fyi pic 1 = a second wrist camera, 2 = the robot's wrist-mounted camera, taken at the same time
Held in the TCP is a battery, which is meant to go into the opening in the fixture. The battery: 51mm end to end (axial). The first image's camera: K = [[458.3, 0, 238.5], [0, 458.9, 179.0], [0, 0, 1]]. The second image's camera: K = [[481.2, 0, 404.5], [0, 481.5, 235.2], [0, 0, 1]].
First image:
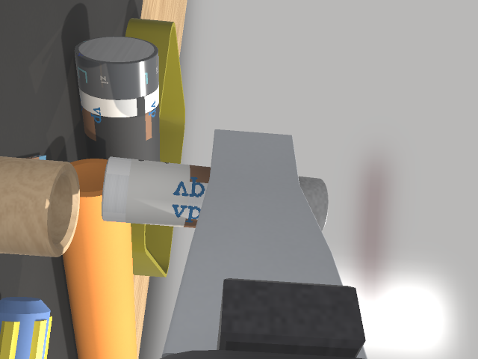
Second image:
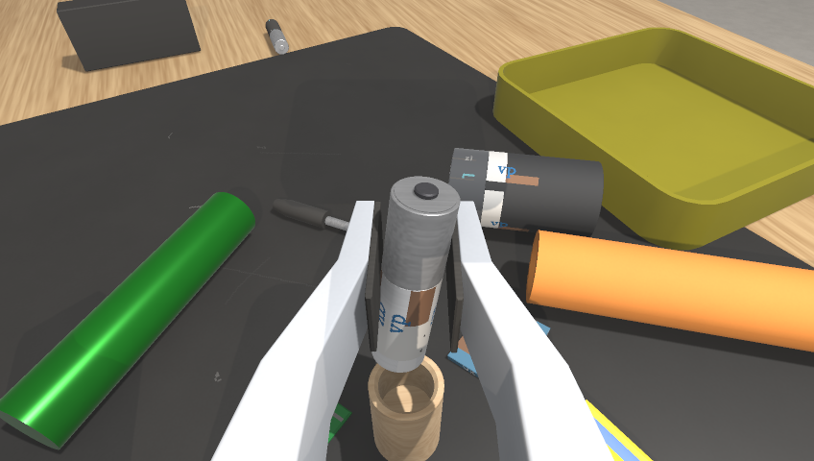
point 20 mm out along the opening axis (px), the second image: (405, 341)
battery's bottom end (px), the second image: (398, 350)
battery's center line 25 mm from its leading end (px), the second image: (410, 282)
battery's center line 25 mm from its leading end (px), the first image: (216, 198)
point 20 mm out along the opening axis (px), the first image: (157, 216)
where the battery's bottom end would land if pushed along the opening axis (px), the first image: (70, 185)
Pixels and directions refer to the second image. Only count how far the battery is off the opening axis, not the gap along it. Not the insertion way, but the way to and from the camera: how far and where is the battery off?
5 mm too far from the camera
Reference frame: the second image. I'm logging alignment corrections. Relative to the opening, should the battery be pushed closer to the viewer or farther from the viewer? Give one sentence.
It should be pushed closer to the viewer.
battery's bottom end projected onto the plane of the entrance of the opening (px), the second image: (398, 366)
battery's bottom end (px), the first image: (105, 188)
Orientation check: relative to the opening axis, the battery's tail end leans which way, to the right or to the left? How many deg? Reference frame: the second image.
7° right
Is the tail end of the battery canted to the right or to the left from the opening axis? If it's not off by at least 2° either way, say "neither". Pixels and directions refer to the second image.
right
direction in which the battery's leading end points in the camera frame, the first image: [-0.98, -0.10, -0.20]
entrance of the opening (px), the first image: (65, 209)
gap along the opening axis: 8 mm
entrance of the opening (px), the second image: (406, 383)
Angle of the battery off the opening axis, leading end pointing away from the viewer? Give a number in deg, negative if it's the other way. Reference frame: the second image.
-6
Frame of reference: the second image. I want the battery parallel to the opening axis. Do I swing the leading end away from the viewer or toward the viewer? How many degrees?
6° away
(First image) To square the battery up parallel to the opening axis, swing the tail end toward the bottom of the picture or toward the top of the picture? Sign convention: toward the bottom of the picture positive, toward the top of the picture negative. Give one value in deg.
0
